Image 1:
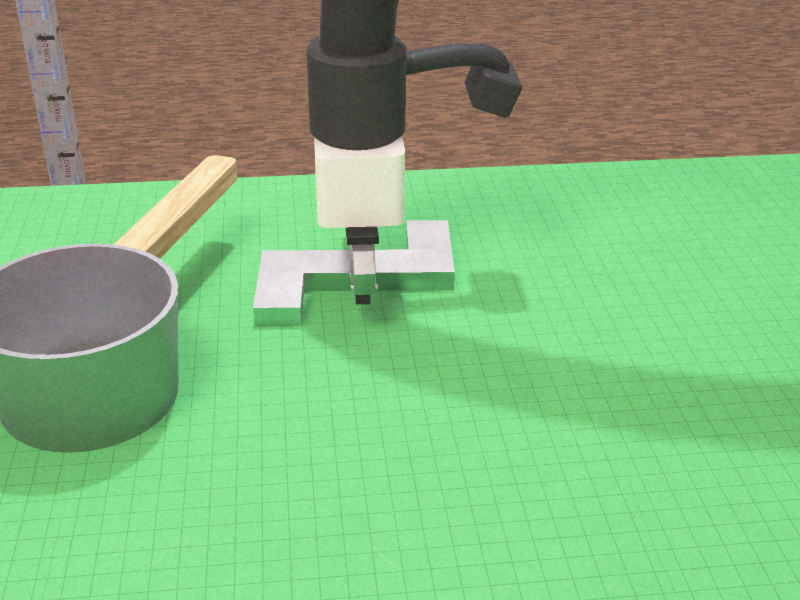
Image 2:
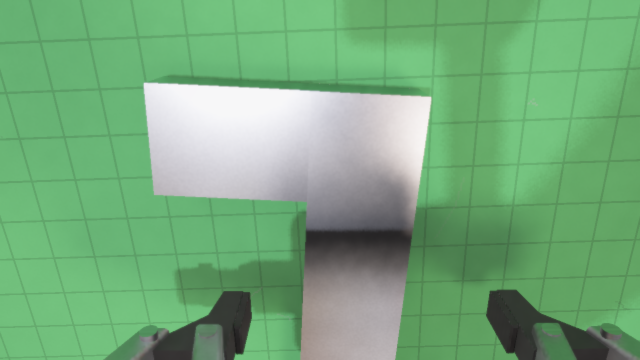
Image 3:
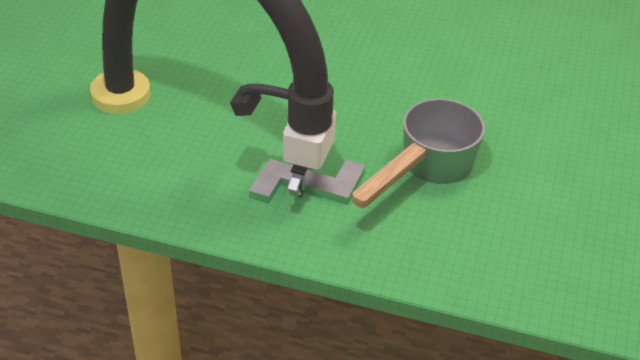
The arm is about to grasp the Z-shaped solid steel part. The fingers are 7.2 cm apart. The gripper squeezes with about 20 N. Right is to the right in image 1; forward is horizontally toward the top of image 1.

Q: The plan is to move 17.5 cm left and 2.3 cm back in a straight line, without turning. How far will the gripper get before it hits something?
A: About 3.6 cm
